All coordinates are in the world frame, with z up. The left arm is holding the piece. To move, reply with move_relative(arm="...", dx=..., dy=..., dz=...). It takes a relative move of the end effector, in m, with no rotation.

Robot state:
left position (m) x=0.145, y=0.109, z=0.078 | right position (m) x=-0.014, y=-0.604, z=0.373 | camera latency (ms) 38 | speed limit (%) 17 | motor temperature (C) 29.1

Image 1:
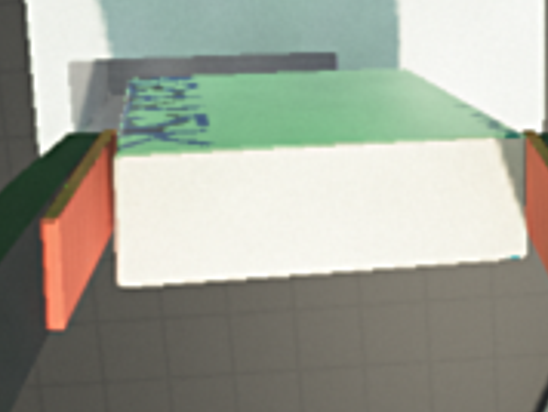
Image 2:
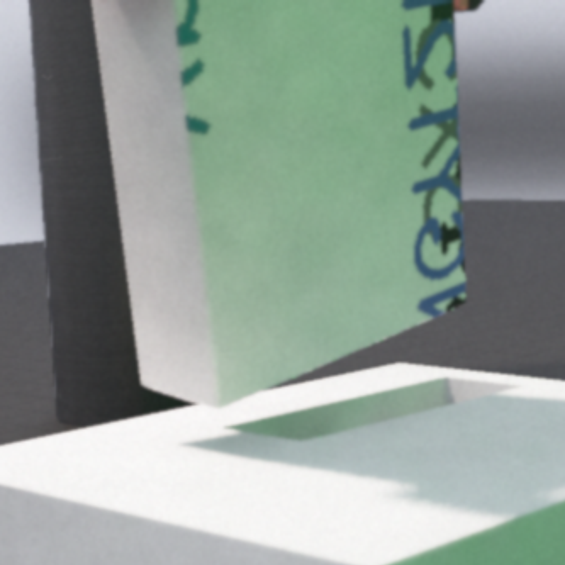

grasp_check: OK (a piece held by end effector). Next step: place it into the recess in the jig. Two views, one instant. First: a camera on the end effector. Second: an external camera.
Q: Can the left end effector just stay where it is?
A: move_relative(arm="left", dx=0.000, dy=0.000, dz=0.000)
